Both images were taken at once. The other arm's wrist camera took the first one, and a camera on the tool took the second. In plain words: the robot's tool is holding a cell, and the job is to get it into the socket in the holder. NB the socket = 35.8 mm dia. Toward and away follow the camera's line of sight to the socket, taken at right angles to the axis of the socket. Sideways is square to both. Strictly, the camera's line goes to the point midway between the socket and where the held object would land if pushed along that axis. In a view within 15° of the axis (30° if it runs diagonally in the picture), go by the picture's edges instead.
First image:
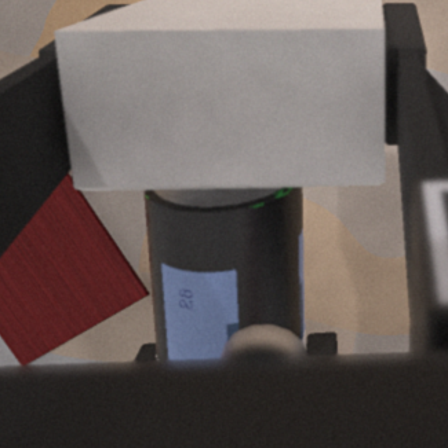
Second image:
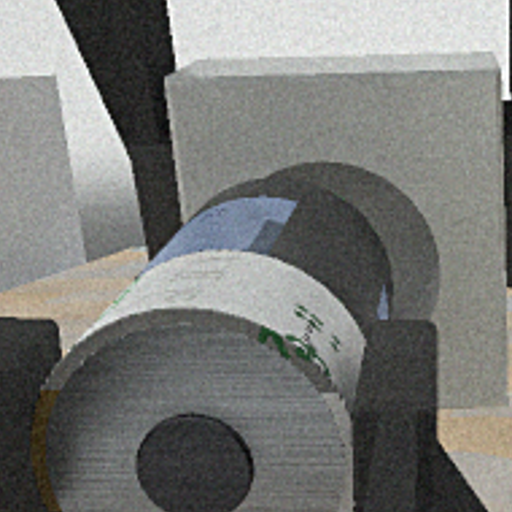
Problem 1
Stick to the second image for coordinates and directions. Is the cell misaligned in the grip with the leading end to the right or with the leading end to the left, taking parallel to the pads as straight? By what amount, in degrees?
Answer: 1 degree right

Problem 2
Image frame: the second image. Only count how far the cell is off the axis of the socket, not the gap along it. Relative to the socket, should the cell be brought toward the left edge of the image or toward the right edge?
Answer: It should be brought toward the right edge.
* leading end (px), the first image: (226, 173)
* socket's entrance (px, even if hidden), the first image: (251, 126)
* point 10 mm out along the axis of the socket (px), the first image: (253, 169)
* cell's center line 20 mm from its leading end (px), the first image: (229, 255)
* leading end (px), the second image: (283, 286)
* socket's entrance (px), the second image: (328, 274)
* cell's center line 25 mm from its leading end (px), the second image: (256, 343)
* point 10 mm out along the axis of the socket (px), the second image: (322, 292)
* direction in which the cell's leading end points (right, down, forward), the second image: [-0.04, -0.38, 0.93]
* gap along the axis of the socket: 10.3 mm
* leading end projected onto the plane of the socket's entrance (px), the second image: (291, 267)
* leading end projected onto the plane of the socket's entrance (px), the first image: (222, 128)

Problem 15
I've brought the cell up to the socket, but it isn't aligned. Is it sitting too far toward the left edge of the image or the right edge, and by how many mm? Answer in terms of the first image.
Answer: The left edge, 5.9 mm

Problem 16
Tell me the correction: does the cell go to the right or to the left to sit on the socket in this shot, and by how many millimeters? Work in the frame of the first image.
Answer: To the right, 5.9 millimeters
